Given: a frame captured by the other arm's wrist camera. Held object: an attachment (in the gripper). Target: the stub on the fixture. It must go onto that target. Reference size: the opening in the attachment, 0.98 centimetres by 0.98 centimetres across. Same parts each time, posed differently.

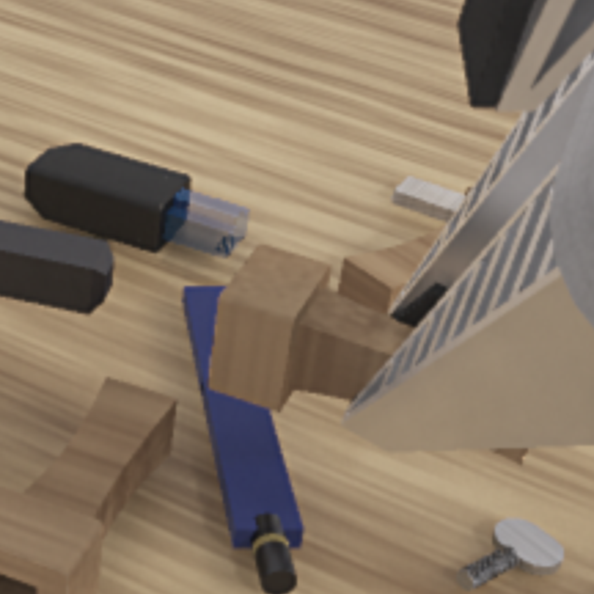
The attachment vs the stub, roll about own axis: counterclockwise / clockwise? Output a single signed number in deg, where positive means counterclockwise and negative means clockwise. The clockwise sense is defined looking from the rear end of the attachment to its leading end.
1

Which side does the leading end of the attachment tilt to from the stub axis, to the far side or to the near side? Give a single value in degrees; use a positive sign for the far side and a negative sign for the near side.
8

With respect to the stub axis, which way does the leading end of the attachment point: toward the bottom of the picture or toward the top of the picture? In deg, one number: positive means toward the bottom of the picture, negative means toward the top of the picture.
-6

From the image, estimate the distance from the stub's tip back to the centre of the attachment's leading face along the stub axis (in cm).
2.3 cm

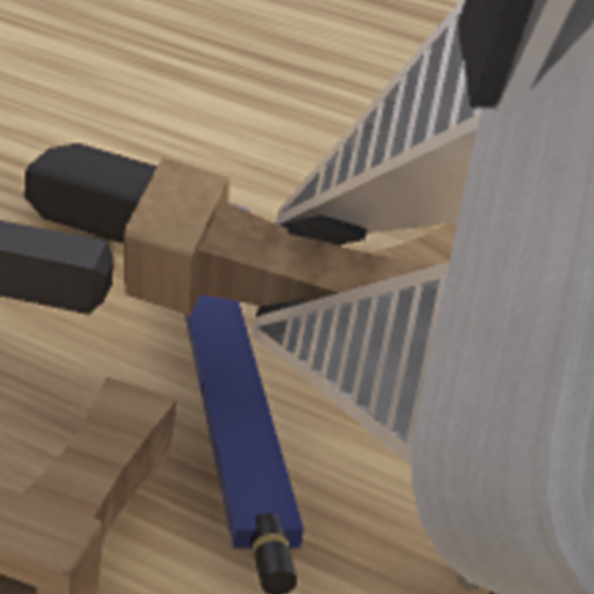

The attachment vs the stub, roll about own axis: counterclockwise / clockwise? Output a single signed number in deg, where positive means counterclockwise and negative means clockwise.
22

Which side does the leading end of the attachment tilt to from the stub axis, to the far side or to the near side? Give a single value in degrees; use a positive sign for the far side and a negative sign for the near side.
4

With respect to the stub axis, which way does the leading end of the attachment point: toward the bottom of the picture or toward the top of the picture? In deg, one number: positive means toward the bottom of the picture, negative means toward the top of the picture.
-6

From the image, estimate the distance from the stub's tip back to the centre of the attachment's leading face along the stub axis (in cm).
0.1 cm

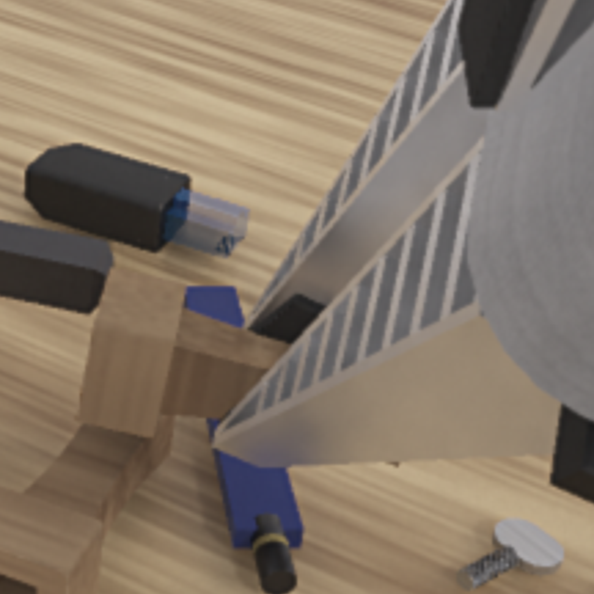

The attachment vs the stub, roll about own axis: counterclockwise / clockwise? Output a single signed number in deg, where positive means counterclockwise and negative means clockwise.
-3

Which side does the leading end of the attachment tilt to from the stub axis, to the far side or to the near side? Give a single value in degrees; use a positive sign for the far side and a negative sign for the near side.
-8

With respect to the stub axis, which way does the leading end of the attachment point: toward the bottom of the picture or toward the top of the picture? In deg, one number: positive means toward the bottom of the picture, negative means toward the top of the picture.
0

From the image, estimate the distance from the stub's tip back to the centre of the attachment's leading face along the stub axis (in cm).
0.3 cm

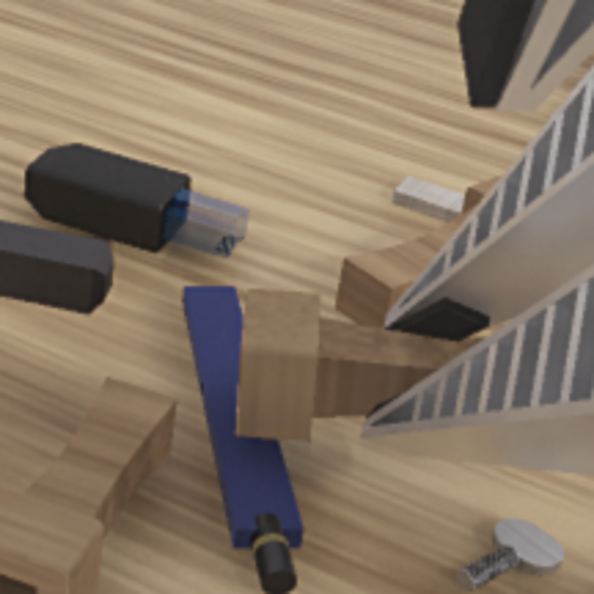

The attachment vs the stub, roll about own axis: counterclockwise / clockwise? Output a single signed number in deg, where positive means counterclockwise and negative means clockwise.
1

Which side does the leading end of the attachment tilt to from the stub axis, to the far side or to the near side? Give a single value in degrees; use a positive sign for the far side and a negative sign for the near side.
-4

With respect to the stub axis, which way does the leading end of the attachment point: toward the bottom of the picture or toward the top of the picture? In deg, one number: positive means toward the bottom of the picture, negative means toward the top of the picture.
7

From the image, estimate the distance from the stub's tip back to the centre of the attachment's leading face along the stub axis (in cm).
2.5 cm

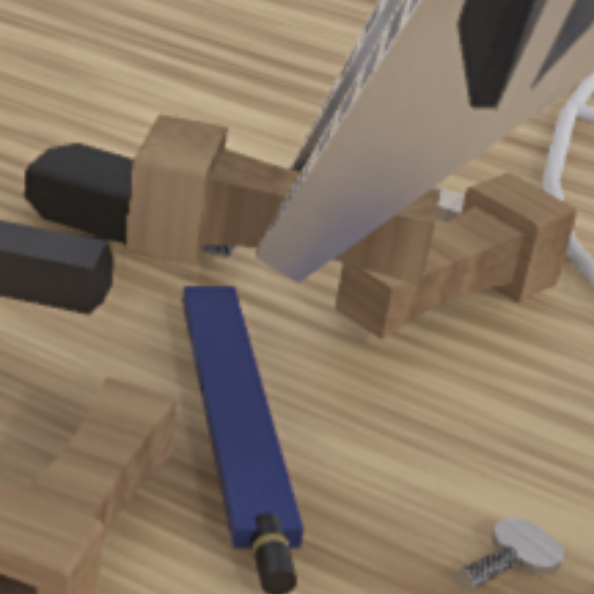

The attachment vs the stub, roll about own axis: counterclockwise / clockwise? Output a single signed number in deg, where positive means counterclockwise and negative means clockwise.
0

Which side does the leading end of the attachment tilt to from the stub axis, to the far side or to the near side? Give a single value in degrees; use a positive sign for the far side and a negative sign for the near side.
0

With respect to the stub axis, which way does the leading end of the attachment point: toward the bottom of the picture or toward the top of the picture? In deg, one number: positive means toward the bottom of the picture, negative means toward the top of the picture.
0

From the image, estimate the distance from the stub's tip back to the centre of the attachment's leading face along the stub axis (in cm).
0.0 cm

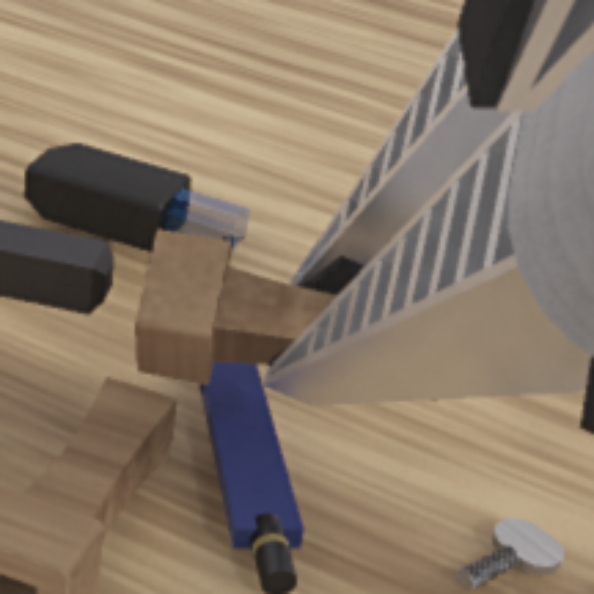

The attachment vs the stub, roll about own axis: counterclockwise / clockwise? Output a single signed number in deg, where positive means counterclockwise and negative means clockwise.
29

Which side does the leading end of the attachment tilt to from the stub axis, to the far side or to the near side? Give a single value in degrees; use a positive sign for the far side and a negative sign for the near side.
-2

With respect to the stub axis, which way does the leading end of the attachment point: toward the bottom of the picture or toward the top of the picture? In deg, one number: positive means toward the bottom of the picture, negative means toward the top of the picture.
2

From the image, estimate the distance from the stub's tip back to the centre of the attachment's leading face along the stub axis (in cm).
0.7 cm

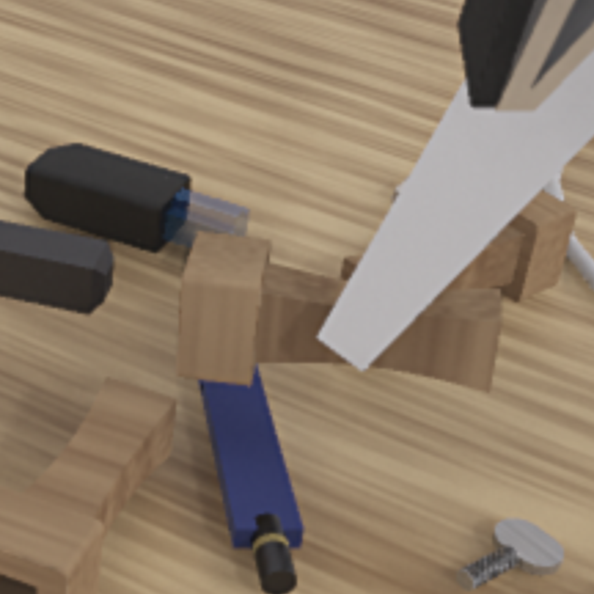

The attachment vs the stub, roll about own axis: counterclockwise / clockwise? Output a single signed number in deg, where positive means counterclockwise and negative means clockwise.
-5

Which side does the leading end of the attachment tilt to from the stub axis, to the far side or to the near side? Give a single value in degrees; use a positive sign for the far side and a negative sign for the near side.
-1

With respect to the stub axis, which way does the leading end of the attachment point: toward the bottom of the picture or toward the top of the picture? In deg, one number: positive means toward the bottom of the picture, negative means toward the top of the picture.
5

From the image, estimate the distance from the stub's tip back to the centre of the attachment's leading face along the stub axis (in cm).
1.4 cm

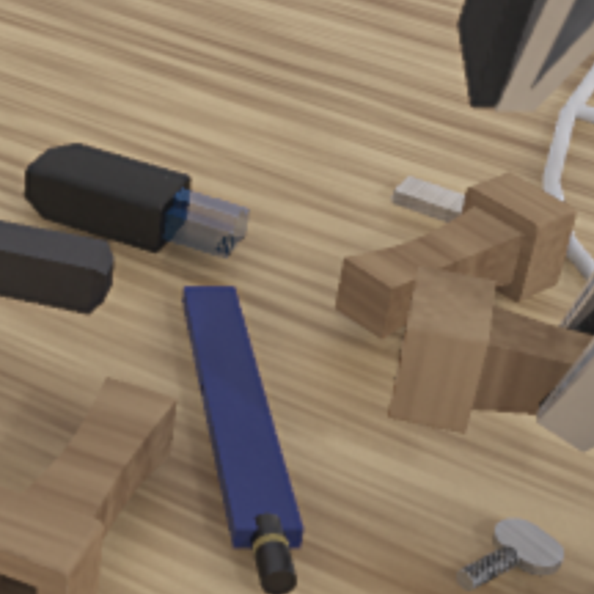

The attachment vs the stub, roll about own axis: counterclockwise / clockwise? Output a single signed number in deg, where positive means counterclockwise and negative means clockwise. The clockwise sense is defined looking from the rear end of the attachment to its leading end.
0

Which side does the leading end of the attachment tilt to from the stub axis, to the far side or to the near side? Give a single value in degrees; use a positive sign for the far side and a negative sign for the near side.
0

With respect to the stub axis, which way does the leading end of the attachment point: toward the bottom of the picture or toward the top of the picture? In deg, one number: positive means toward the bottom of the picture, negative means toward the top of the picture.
0

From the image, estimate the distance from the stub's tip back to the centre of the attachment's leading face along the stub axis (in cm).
5.1 cm
